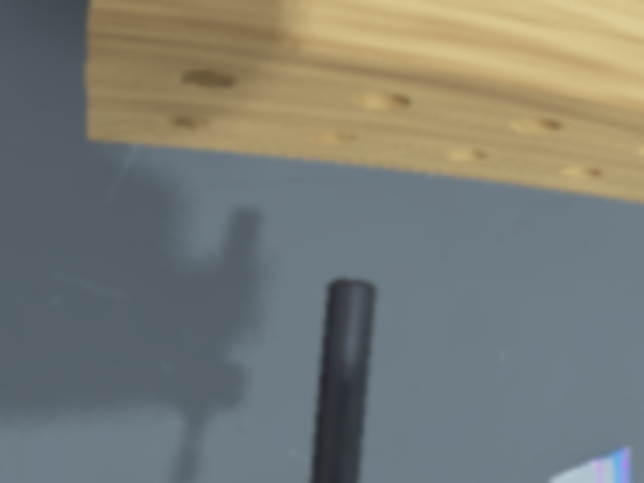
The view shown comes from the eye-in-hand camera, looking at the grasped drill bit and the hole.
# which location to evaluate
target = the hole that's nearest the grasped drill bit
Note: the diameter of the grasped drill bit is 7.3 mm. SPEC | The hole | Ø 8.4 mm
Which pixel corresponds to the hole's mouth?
(382, 101)
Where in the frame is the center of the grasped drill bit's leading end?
(352, 282)
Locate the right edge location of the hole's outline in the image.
(410, 102)
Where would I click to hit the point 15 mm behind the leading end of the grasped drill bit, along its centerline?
(343, 382)
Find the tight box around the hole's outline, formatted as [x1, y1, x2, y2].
[355, 93, 410, 108]
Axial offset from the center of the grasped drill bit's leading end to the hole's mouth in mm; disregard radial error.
28.0 mm
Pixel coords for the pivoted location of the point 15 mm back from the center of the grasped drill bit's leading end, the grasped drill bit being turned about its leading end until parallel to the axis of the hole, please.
(348, 382)
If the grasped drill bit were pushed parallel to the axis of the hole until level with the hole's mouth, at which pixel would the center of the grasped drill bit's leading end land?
(362, 101)
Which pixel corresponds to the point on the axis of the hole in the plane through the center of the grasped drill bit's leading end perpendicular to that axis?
(373, 282)
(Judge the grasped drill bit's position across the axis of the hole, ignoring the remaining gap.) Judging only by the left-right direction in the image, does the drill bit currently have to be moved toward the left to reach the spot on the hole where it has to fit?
No
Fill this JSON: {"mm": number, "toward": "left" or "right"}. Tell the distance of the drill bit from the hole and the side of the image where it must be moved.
{"mm": 3.1, "toward": "right"}
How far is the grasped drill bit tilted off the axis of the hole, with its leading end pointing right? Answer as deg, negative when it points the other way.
3
